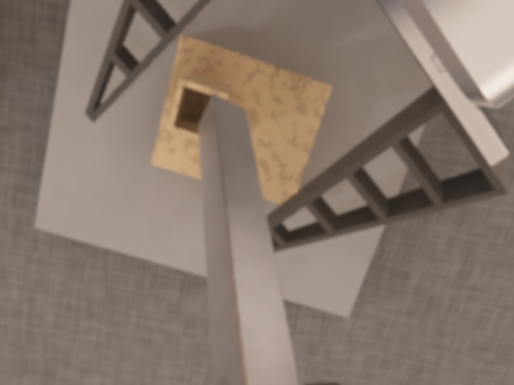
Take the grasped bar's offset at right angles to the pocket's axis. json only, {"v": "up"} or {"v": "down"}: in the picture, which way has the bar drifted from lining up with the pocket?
{"v": "down"}
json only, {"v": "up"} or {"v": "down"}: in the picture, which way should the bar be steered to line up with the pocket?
{"v": "up"}
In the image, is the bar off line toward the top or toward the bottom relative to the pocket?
Toward the bottom
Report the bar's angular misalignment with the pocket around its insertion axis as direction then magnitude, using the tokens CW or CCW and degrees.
CW 9
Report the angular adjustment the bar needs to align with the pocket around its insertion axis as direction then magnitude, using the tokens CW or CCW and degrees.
CCW 9
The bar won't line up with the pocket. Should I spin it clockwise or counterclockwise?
Spin it 9° counterclockwise.
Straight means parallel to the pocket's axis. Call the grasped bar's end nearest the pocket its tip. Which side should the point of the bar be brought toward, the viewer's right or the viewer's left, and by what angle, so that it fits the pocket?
The viewer's right, 4°
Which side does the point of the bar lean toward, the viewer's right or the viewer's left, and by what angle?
The viewer's left, 4°
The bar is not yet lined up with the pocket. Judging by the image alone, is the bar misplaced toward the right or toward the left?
Toward the right
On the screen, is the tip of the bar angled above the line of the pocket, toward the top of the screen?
Yes
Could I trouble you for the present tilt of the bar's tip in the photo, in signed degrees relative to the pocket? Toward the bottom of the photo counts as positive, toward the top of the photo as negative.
-17°
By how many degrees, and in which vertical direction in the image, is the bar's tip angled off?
17° up
